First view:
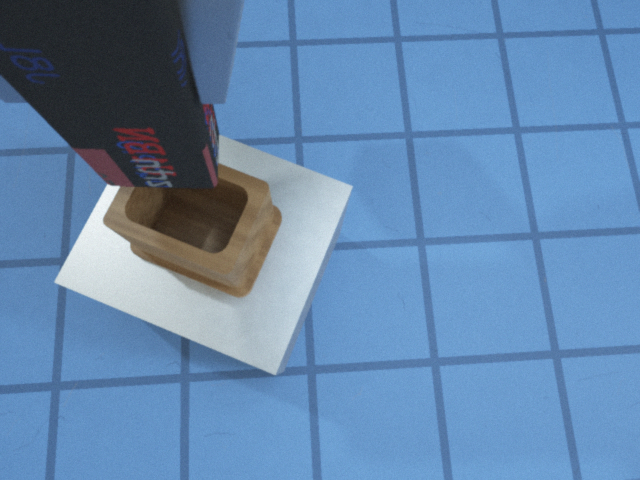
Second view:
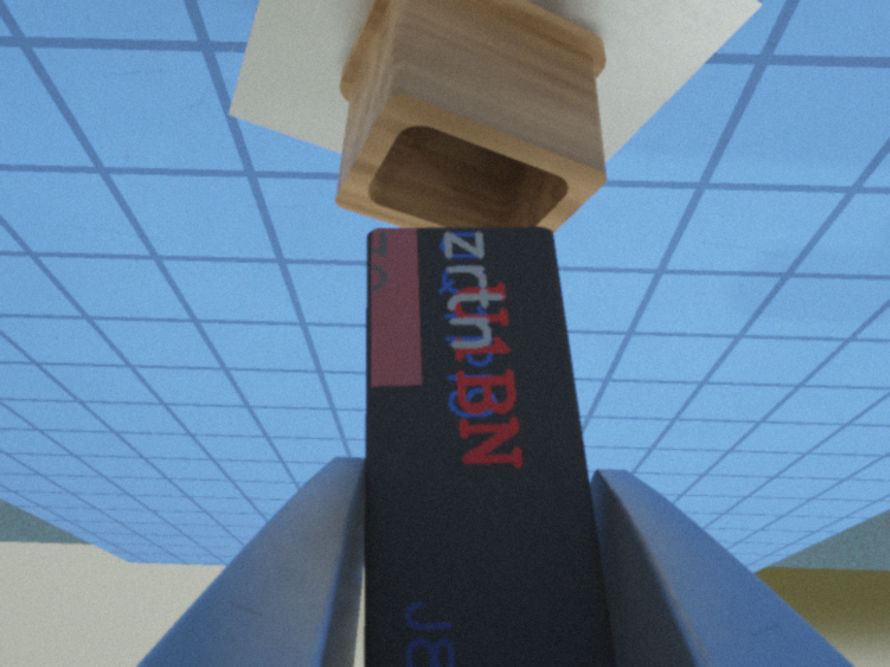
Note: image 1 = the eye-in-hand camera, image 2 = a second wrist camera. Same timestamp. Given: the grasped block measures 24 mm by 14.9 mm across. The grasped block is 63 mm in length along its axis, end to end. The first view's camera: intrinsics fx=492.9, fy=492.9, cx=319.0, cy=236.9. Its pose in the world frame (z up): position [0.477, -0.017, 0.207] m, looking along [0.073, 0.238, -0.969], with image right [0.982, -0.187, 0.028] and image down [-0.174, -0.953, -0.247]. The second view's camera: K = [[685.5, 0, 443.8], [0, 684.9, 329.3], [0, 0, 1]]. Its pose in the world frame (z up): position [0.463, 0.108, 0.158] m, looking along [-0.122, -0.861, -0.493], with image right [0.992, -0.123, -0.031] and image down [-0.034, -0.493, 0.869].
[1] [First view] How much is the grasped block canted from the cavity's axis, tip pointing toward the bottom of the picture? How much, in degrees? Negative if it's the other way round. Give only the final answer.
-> -2
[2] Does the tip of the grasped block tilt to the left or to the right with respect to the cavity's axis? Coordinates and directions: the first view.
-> Left
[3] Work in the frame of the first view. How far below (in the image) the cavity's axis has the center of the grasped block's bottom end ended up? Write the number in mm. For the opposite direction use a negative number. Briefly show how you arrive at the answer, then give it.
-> Tip at (164, 156), cavity at (186, 203)
Gap along the axis ≈ 16.5 mm
Pushed straight in, it lands at (182, 182)
Its miss has a component of 20.7 px toward the top of the picture
Scale that way ≈ 3.73 px/mm
Offset = 20.7 / 3.73 = 5.5 mm
Answer: -5.5
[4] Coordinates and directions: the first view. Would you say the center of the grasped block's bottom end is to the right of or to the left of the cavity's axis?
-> Left
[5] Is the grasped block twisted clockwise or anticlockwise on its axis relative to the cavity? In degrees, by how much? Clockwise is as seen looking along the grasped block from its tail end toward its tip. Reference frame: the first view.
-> 23° anticlockwise
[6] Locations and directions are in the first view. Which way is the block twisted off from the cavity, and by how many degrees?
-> Counterclockwise, 23°
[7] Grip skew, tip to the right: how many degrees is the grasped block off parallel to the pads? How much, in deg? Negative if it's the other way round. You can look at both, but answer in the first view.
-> -5
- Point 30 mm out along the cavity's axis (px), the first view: (150, 155)
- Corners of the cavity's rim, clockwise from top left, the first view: (153, 151), (252, 190), (221, 257), (119, 216)
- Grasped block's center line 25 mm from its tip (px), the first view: (135, 103)
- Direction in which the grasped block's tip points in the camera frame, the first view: [-0.11, 0.21, 0.97]
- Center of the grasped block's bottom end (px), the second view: (457, 256)
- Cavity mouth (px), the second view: (467, 191)
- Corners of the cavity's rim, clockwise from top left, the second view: (407, 118), (578, 183), (513, 249), (360, 199)
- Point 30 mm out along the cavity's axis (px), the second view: (463, 364)
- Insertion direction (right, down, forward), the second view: [0.03, -0.87, 0.49]
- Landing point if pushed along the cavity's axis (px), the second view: (459, 165)
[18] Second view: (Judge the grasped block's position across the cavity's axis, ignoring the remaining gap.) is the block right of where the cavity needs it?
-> no
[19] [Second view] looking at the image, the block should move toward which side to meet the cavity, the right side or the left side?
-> the right side
